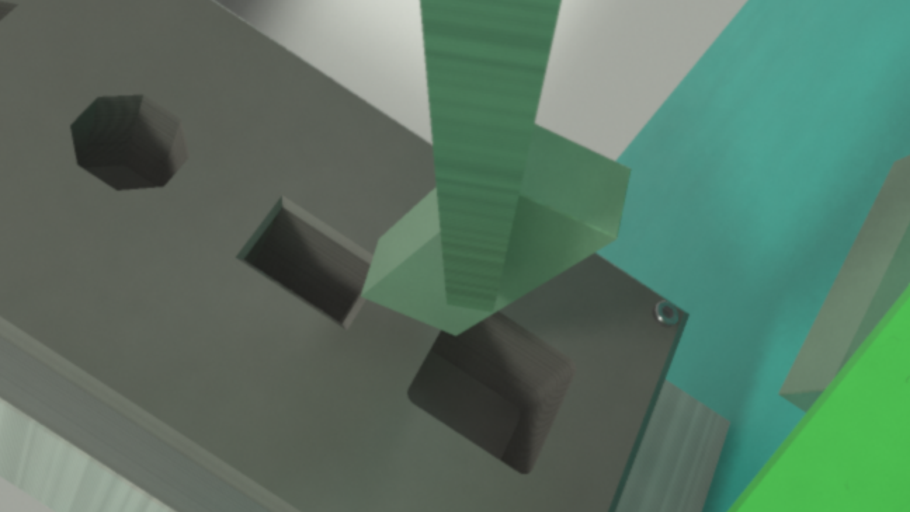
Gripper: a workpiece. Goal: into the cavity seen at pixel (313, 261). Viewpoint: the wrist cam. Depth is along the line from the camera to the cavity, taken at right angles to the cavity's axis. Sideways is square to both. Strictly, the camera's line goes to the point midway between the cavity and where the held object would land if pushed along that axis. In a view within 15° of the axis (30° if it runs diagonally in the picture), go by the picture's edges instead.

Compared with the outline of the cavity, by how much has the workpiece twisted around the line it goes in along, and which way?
Anticlockwise, 15°.
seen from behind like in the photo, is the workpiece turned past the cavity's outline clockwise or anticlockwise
anticlockwise
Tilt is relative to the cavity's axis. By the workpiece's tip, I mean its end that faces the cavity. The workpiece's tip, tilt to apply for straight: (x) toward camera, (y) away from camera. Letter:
x
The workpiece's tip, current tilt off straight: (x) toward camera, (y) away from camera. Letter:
y
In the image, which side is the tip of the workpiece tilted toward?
Left
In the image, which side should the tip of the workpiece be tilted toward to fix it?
Right
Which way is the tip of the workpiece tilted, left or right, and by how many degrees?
Left, 6 degrees
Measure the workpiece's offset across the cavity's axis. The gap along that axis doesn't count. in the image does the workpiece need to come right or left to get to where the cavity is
left
